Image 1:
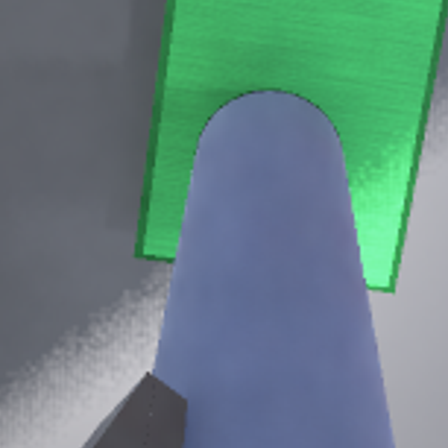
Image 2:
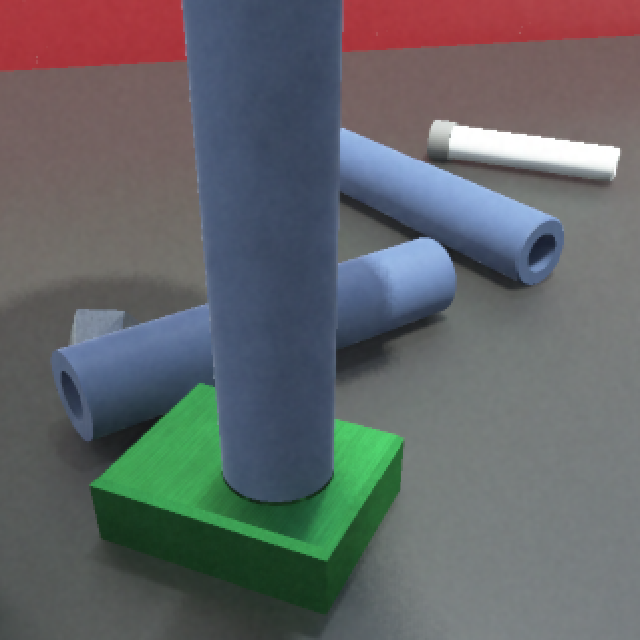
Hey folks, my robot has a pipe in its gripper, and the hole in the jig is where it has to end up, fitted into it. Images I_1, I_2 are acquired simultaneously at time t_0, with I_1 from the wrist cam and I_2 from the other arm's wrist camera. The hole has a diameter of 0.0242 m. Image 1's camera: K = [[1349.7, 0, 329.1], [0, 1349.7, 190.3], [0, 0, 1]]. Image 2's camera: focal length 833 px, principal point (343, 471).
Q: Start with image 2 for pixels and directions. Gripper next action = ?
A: It's lined up and straight, so push it straight in.
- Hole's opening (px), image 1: (269, 161)
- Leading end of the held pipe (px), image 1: (269, 163)
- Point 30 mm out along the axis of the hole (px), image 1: (269, 221)
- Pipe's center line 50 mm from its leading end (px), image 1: (268, 275)
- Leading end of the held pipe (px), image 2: (278, 465)
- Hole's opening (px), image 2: (278, 469)
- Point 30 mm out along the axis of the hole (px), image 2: (274, 347)
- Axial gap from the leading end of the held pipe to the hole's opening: 1.0 mm
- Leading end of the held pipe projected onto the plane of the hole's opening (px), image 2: (278, 469)
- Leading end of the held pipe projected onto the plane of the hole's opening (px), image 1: (269, 161)

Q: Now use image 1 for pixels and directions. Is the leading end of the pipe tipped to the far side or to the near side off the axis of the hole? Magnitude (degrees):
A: 0°
